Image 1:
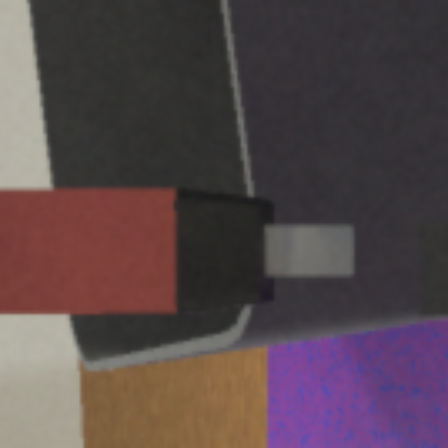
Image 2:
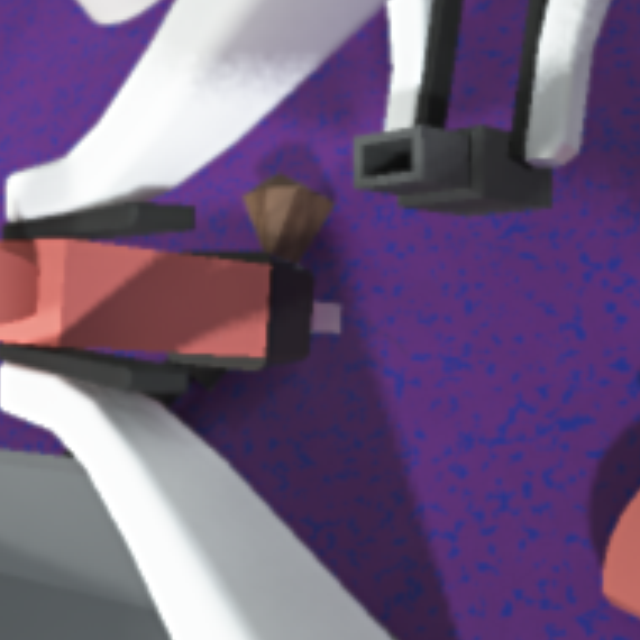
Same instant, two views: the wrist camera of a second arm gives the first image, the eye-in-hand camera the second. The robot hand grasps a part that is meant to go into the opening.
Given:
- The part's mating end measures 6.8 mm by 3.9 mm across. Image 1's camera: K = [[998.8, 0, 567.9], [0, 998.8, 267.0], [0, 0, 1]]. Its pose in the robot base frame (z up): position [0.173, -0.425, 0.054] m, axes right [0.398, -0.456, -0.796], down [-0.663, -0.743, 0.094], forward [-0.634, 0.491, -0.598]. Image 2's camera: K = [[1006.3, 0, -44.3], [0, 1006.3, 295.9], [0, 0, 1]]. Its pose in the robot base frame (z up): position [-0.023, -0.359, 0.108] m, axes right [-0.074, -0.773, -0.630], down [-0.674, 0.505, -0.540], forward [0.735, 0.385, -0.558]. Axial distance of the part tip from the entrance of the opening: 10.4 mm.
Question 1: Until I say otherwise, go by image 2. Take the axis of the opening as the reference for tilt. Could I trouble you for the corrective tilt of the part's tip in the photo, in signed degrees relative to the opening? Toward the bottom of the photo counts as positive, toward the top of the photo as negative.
-2.1°
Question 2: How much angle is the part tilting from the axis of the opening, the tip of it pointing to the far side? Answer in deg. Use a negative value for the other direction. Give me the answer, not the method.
-0.4
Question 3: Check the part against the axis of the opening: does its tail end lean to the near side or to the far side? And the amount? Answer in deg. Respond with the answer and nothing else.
0.4° to the far side
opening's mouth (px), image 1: (421, 270)
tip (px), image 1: (353, 250)
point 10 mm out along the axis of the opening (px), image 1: (333, 271)
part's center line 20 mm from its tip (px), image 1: (202, 251)
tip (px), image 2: (320, 317)
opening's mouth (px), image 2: (386, 157)
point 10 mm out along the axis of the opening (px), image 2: (345, 150)
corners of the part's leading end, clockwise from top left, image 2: (300, 303), (342, 304), (340, 333), (298, 330)
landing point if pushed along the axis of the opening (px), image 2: (363, 318)
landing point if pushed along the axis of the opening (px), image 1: (429, 249)
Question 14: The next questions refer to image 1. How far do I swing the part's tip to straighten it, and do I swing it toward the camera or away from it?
2.2°, toward the camera
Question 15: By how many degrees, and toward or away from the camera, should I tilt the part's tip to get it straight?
2.2 degrees, toward the camera.
